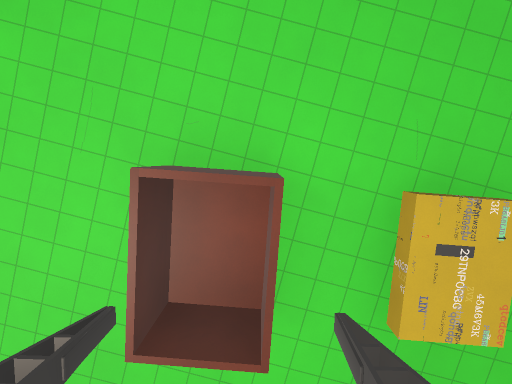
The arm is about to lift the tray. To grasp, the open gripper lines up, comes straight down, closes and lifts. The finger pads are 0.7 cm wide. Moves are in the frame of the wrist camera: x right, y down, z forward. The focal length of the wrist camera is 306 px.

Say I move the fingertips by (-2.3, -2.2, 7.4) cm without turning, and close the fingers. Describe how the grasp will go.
A finger hits the tray on the way in.
